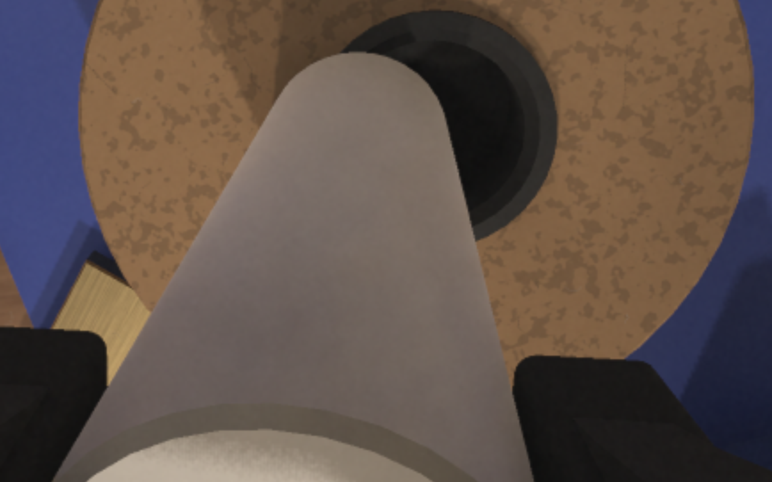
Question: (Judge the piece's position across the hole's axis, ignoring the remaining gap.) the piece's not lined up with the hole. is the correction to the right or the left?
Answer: to the right

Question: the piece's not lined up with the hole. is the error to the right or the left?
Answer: to the left

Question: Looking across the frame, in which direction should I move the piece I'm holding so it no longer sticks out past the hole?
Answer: To the right.

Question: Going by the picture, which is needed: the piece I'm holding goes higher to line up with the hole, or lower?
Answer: higher
